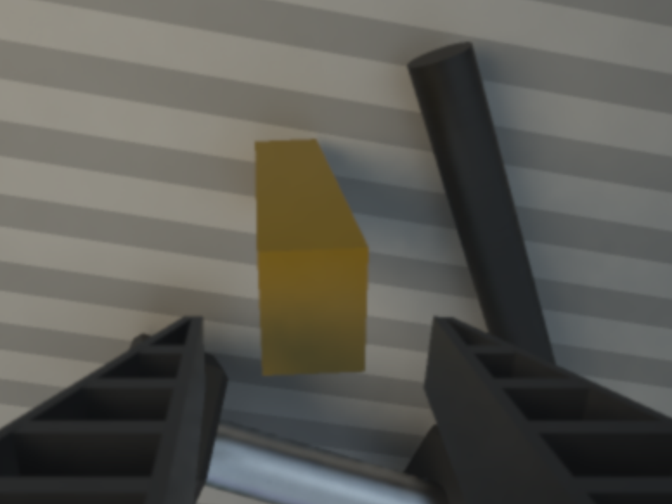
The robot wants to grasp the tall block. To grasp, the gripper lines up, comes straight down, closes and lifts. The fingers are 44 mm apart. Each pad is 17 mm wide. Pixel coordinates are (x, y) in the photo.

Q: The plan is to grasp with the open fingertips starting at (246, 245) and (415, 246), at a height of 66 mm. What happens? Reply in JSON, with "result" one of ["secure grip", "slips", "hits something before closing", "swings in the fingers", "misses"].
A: {"result": "secure grip"}
